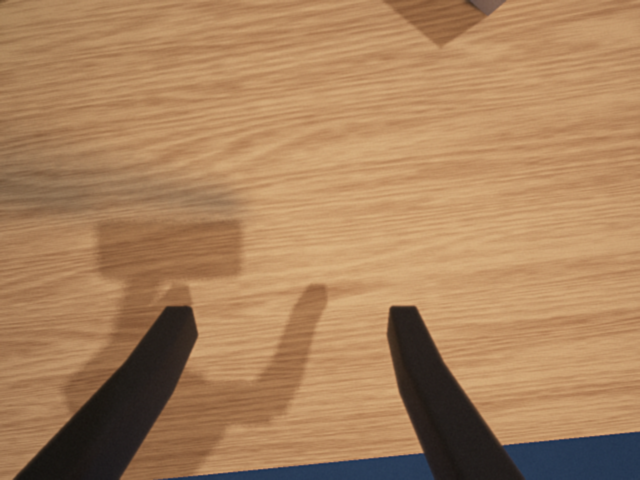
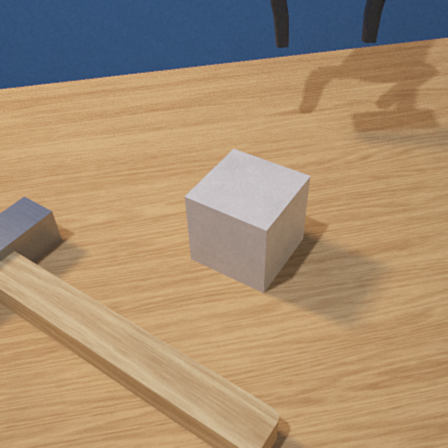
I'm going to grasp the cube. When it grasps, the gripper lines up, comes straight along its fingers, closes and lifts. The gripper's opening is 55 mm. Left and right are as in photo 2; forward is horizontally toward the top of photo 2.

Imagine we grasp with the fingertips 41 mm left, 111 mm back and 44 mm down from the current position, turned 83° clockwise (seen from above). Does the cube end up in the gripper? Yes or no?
No
